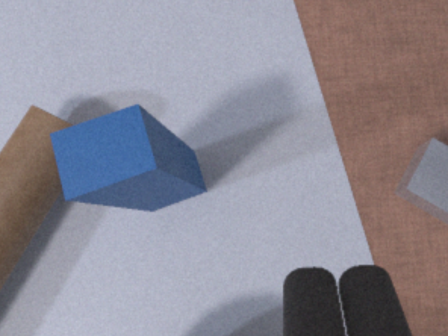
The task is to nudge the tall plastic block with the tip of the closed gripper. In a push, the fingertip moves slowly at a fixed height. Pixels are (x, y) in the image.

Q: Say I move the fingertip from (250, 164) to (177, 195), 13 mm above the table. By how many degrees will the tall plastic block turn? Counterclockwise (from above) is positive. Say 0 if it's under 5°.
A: -58
